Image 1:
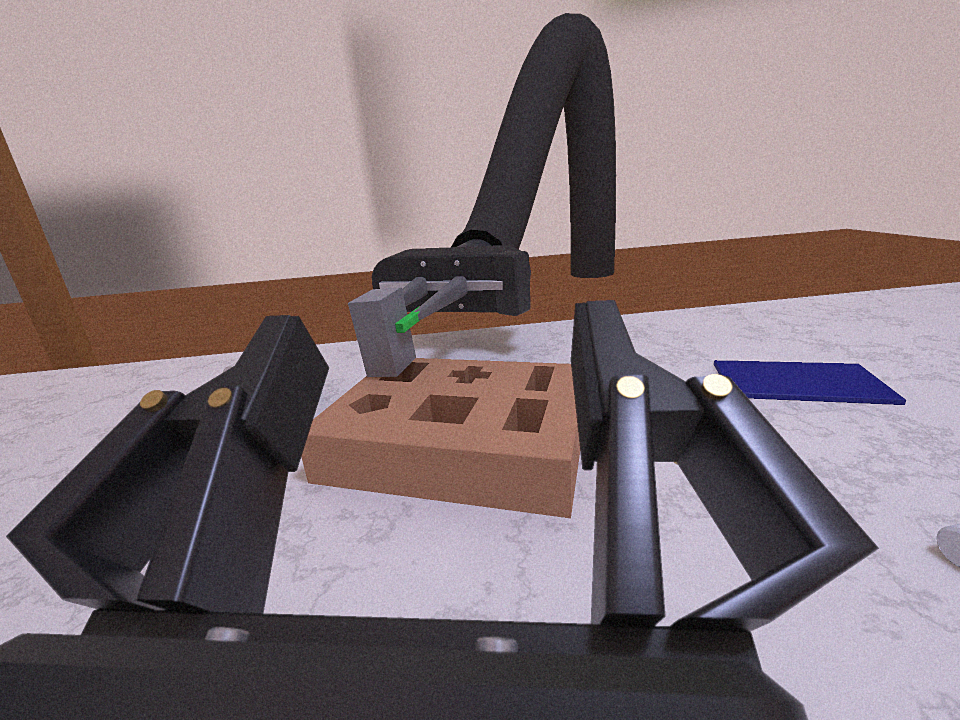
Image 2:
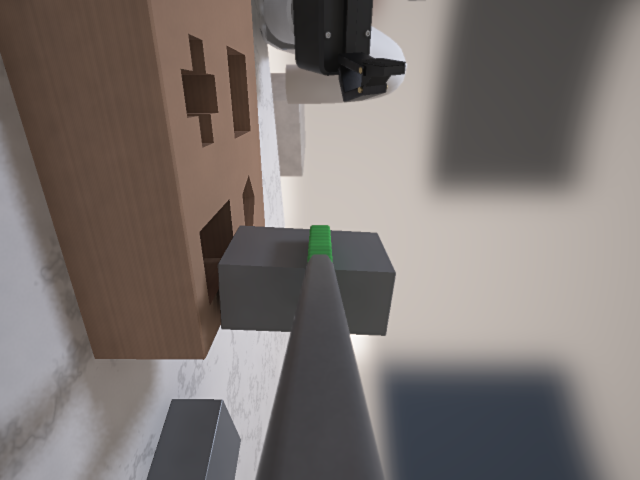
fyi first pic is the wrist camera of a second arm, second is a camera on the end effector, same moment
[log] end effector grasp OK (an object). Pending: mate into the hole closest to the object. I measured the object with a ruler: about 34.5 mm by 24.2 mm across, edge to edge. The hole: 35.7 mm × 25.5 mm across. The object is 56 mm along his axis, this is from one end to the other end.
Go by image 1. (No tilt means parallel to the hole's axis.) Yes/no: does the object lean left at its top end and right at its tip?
yes
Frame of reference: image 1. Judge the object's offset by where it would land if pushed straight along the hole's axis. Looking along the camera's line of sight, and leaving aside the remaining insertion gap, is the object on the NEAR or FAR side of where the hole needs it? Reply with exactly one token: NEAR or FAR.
FAR
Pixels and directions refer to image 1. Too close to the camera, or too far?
Too far.
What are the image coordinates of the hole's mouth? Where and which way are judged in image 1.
(405, 371)
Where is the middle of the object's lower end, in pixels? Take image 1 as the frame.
(392, 367)
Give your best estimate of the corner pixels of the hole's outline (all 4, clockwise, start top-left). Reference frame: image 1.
(378, 380), (399, 361), (429, 362), (410, 382)
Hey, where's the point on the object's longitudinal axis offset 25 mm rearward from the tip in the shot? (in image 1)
(385, 335)
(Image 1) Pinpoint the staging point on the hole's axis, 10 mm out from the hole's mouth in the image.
(403, 358)
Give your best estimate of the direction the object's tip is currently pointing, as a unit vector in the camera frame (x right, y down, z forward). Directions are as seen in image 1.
[0.14, 0.92, 0.38]
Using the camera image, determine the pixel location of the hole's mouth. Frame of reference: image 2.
(220, 247)
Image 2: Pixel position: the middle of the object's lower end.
(230, 272)
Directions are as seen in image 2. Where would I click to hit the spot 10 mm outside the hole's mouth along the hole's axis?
(248, 247)
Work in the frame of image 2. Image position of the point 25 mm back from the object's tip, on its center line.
(299, 275)
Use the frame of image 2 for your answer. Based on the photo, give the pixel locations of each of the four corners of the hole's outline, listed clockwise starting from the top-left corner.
(229, 198), (235, 258), (209, 305), (199, 232)
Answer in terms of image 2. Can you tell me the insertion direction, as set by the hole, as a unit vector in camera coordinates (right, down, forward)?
[-1.00, 0.00, 0.01]
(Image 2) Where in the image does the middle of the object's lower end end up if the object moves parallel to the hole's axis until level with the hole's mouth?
(223, 272)
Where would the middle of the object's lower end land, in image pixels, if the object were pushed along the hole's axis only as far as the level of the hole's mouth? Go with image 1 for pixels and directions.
(393, 370)
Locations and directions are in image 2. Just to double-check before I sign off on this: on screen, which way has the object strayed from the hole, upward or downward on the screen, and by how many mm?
Downward, 9.1 mm
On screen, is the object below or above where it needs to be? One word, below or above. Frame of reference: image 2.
below
